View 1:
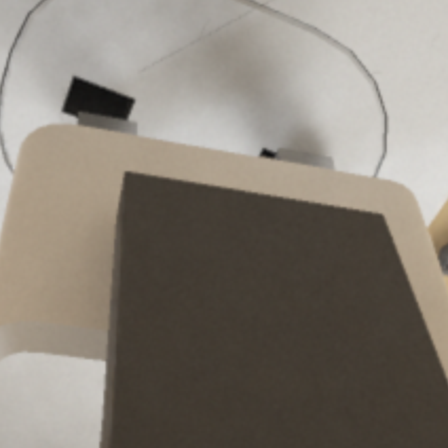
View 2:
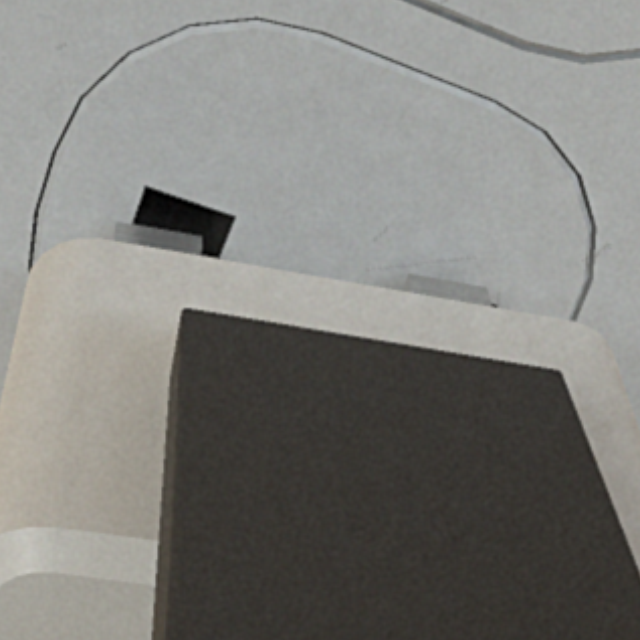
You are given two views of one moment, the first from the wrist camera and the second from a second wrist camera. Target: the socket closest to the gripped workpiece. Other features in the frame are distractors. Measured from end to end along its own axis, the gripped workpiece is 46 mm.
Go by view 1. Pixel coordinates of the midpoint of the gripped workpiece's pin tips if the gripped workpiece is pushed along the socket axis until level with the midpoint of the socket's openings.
(205, 144)

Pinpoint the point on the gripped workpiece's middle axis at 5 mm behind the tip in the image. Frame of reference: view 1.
(206, 172)

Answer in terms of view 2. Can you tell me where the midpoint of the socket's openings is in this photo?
(317, 274)

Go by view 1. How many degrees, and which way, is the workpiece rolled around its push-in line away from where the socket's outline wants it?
10.5° counterclockwise.

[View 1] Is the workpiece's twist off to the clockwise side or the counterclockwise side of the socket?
counterclockwise

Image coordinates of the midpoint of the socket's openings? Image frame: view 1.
(193, 141)

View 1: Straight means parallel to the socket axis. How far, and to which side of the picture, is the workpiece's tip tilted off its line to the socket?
2.7° to the left

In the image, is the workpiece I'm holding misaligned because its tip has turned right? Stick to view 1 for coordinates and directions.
No

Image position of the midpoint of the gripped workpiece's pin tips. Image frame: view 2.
(300, 275)

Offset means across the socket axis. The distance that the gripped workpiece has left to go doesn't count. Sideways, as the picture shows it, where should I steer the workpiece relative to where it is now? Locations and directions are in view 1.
Further left

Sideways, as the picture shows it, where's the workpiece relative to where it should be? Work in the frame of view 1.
Too far right

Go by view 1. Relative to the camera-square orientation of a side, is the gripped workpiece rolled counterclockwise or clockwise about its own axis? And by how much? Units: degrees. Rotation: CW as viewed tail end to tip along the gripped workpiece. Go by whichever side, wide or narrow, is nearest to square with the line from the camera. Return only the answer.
clockwise, 14.3 degrees

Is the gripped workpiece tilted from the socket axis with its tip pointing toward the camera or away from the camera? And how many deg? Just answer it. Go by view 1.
away, 1.2 degrees

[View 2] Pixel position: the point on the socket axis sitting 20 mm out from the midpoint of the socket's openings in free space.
(343, 426)

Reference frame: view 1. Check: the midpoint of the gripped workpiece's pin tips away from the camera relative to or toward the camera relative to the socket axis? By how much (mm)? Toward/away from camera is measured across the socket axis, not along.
away, 0.4 mm

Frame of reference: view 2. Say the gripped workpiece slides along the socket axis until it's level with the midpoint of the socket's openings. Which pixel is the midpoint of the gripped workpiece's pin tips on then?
(300, 269)

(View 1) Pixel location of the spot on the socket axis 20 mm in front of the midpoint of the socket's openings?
(186, 251)

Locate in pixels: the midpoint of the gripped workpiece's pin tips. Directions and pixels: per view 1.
(205, 148)

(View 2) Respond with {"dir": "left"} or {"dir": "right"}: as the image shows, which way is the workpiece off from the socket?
{"dir": "left"}

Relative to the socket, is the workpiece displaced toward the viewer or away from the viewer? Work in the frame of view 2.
Toward the viewer
